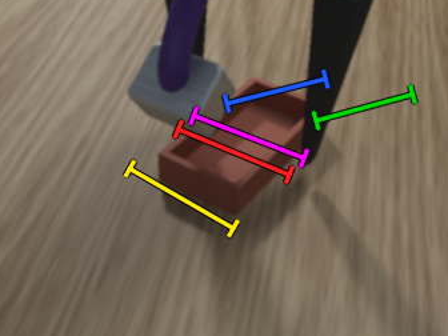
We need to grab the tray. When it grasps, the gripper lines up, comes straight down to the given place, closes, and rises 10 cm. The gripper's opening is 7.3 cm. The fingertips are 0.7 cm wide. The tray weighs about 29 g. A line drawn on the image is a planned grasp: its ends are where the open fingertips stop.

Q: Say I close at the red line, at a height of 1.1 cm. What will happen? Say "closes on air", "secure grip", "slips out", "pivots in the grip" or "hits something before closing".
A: secure grip
